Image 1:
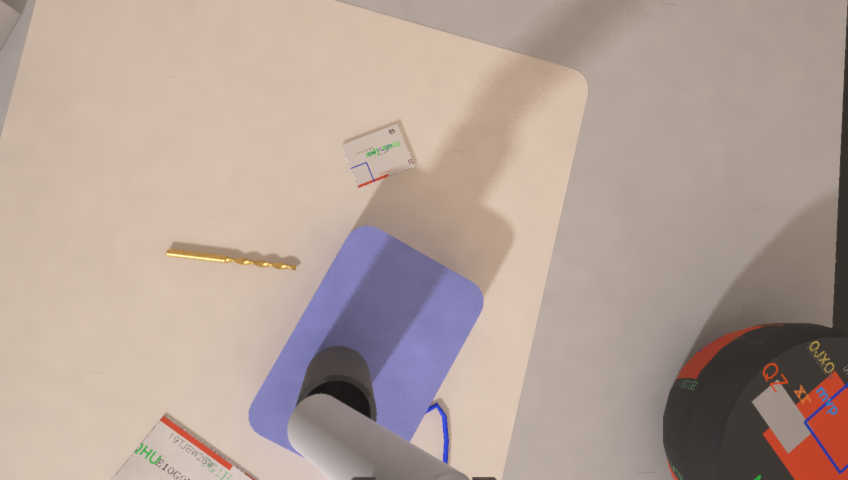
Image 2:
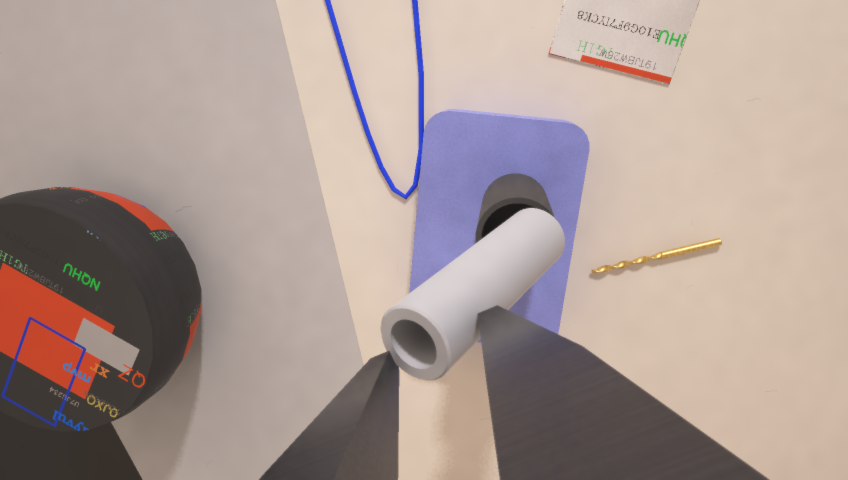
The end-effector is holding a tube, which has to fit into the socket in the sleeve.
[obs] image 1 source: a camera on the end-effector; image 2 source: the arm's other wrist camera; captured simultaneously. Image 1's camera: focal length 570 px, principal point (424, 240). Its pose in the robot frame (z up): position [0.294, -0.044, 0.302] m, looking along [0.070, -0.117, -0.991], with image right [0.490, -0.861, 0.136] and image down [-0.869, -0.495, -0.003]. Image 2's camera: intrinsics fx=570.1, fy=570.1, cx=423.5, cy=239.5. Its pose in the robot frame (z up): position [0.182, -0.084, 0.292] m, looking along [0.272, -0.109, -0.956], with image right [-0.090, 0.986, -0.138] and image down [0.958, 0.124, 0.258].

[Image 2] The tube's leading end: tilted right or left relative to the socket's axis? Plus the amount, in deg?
right, 26 degrees
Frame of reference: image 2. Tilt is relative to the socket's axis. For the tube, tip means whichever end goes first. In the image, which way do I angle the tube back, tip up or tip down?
Tip down
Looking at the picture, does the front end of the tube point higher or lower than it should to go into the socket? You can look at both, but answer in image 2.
higher
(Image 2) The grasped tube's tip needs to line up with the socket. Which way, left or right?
left
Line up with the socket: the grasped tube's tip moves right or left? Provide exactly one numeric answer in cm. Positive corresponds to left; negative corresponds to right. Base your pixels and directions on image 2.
0.6
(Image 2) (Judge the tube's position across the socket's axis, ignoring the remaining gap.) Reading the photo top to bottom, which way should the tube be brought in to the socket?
Toward the bottom
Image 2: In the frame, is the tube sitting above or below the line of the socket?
Above
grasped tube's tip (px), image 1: (316, 424)
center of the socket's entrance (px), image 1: (335, 415)
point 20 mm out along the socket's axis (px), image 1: (334, 433)
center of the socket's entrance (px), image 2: (517, 238)
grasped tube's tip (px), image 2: (535, 237)
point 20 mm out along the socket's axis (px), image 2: (518, 253)
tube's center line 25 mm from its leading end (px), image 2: (503, 265)
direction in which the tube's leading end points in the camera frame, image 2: [0.56, -0.36, 0.75]
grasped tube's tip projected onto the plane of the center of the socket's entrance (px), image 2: (534, 231)
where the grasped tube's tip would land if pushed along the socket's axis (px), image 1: (317, 416)
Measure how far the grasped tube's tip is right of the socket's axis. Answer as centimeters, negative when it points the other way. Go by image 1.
-0.7
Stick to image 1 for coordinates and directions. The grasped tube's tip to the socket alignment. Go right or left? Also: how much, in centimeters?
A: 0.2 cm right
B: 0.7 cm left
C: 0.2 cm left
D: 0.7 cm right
D
